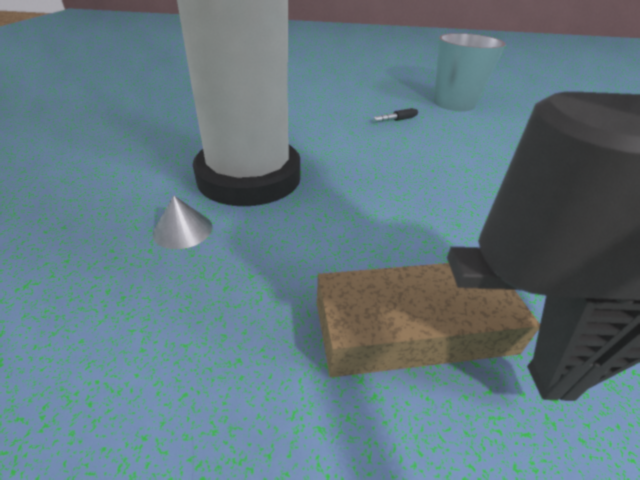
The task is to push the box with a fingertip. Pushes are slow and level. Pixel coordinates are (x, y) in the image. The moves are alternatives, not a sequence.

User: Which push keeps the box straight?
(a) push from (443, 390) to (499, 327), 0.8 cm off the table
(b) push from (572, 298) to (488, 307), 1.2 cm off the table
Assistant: (b)

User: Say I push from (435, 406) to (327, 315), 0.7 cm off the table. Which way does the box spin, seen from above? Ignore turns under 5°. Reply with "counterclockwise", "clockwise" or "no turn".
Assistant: clockwise

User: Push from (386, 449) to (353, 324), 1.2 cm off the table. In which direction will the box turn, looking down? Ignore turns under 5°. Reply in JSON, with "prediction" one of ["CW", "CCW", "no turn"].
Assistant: {"prediction": "CW"}
